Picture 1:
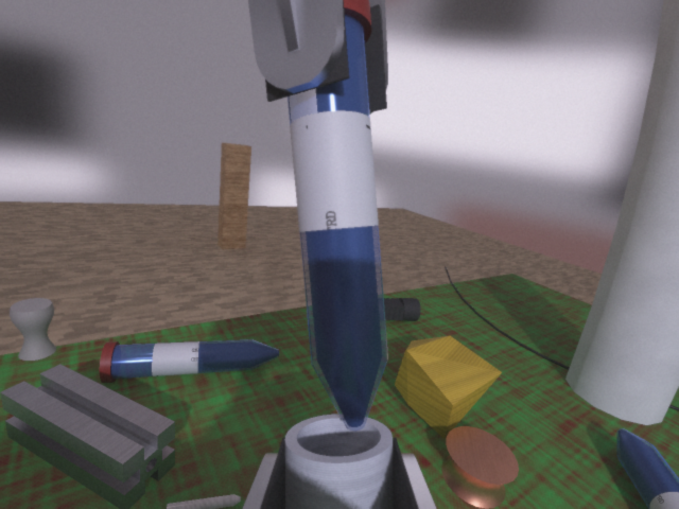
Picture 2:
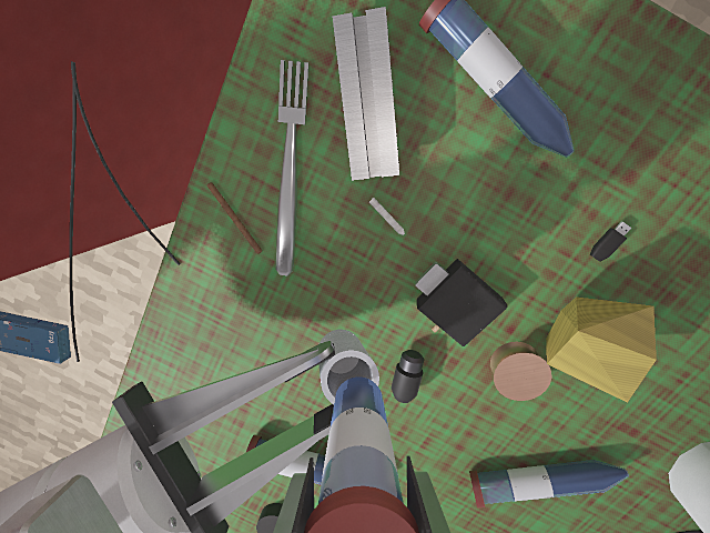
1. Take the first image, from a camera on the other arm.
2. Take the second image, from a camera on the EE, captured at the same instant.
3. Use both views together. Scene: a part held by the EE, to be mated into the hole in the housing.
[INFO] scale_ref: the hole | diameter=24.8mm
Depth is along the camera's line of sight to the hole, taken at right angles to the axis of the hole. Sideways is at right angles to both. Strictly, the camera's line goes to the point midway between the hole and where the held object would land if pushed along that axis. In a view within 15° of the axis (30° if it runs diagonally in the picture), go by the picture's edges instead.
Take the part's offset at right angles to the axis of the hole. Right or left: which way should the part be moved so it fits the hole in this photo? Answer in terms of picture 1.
left

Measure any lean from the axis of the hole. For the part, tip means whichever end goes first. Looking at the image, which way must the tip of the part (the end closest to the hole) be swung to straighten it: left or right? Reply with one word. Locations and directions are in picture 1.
left

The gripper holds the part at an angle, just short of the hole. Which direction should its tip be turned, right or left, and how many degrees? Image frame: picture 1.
Left, 4 degrees

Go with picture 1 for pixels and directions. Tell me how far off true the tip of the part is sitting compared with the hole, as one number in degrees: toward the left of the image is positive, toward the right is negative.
-4°

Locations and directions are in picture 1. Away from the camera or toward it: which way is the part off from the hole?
away

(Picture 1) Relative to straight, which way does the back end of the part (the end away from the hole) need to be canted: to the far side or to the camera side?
Far side
